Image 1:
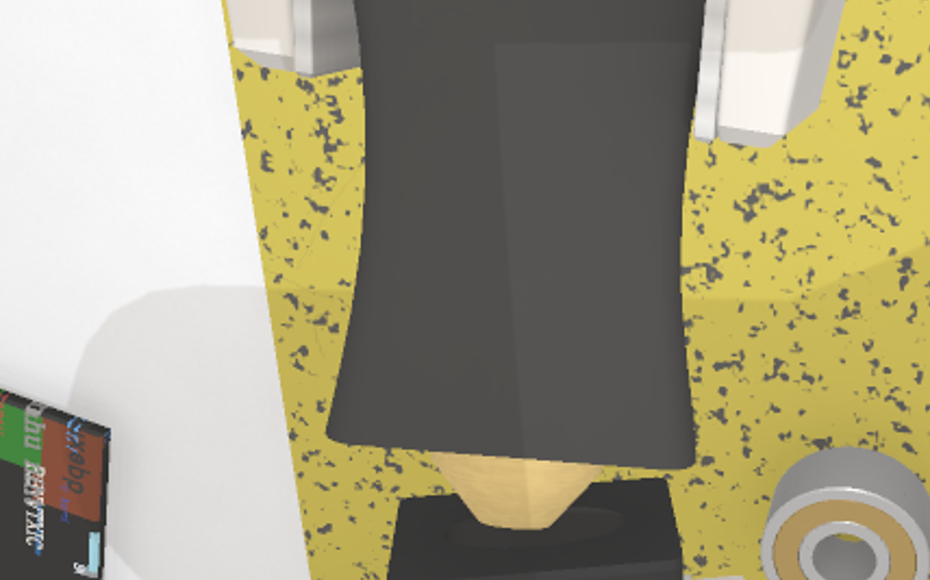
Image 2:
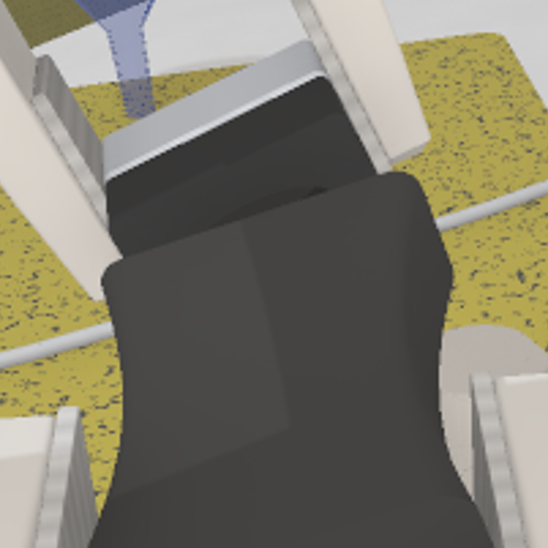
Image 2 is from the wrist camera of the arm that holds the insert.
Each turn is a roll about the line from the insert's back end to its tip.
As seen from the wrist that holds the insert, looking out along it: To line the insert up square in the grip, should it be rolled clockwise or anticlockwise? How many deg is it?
Clockwise, 16 deg
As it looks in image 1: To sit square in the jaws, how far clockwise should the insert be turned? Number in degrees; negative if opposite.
16
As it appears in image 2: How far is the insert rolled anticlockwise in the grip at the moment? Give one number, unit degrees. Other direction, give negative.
16
